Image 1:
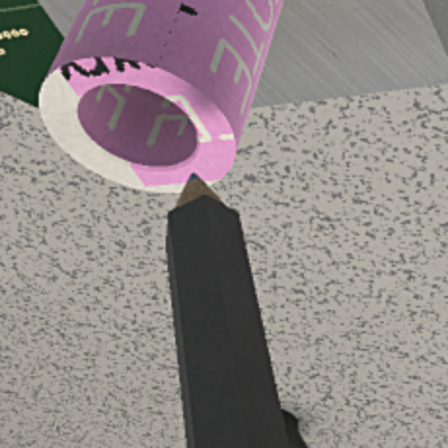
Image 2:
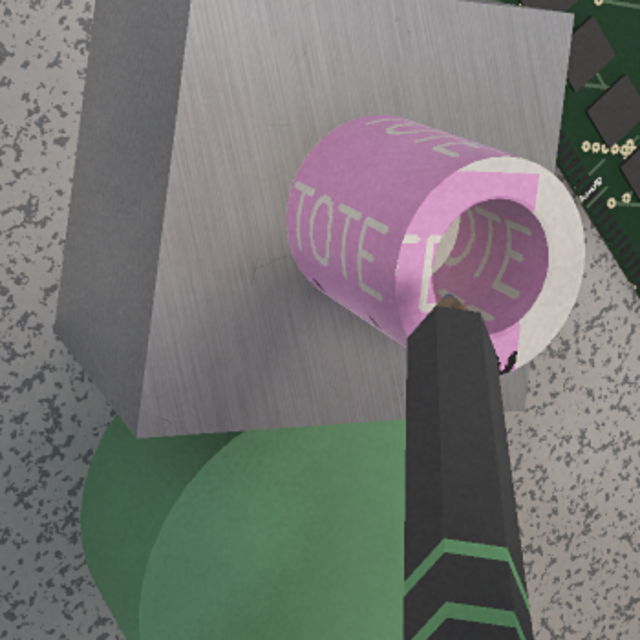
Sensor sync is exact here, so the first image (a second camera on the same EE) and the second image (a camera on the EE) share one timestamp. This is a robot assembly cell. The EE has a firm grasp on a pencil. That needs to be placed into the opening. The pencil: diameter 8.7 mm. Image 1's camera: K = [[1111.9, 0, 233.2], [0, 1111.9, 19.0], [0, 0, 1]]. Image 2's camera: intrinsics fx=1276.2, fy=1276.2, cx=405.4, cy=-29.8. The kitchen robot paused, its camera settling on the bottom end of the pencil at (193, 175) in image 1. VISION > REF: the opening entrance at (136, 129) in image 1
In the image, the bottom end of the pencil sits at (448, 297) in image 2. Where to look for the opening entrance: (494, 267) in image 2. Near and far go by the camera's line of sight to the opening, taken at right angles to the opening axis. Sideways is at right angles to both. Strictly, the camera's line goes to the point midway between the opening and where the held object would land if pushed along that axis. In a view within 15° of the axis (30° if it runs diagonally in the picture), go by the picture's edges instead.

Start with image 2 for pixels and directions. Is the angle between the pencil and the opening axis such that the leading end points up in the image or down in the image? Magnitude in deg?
up, 20°

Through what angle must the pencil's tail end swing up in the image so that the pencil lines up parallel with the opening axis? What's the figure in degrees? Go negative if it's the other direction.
20
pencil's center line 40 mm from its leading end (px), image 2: (462, 534)
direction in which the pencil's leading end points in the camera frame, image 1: [-0.12, -0.40, 0.91]

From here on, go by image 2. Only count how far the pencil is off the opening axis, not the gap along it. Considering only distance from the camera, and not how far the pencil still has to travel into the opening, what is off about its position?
It is too close to the camera

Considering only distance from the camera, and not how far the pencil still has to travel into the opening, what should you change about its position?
Move it farther from the camera
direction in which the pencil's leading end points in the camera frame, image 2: [0.01, -0.18, 0.98]
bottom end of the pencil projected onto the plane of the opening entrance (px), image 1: (213, 116)

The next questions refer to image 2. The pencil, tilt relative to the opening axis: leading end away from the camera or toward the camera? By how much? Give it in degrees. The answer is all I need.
away, 22°

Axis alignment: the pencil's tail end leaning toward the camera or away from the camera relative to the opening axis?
toward
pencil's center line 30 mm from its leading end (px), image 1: (221, 353)
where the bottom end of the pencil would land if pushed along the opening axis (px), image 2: (406, 273)
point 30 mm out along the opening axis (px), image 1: (51, 342)
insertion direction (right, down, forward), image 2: [-0.48, -0.06, 0.88]
